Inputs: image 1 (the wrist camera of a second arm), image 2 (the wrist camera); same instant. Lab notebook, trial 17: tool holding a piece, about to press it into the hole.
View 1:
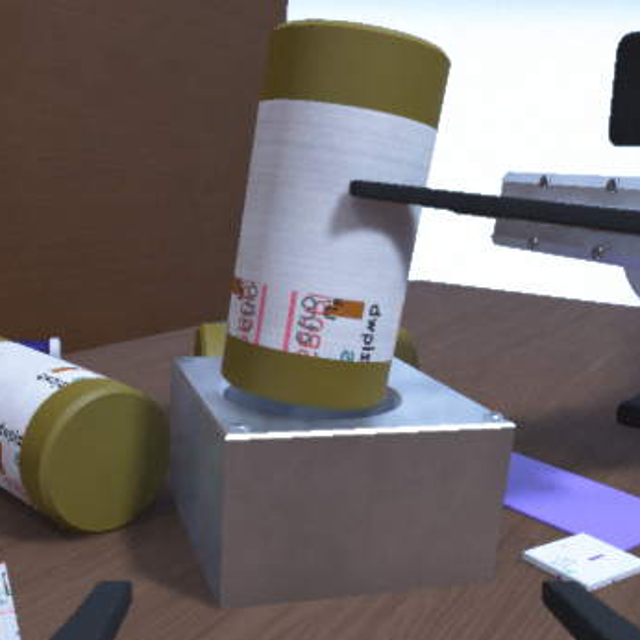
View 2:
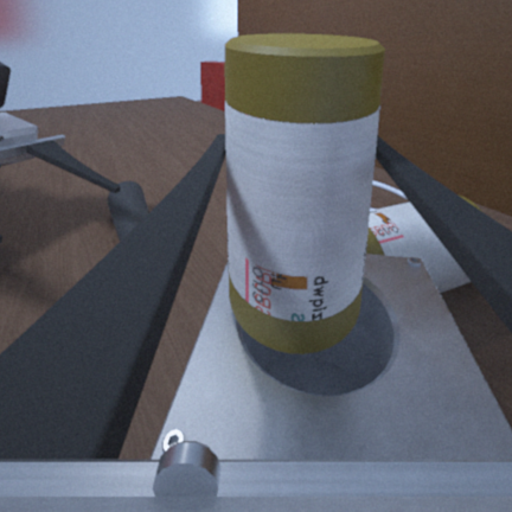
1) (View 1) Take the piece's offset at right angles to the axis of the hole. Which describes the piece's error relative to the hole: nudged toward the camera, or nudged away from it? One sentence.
It's nudged toward the camera.

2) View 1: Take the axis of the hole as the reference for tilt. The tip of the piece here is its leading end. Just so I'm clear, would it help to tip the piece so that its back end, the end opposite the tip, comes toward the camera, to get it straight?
Yes

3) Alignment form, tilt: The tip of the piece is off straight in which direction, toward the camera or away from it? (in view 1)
The tip is off straight by 4° toward the camera.

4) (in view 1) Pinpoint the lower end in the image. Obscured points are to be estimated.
x=301, y=389

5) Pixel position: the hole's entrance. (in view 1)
x=309, y=391

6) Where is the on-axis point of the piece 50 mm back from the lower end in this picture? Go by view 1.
x=327, y=238

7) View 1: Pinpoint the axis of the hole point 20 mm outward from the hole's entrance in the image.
x=313, y=335

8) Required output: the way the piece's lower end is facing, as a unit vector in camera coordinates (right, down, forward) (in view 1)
[-0.16, 0.95, 0.26]

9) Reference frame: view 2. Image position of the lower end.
x=293, y=289

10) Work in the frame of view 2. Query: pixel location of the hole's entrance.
x=314, y=310

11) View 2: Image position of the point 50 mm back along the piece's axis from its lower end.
x=297, y=184

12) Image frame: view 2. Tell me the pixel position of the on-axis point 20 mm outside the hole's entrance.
x=315, y=264

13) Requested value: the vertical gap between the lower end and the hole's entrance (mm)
3.4 mm

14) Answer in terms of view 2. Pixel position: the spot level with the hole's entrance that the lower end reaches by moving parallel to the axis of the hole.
x=293, y=296

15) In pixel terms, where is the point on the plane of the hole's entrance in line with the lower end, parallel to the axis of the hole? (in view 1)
x=300, y=399
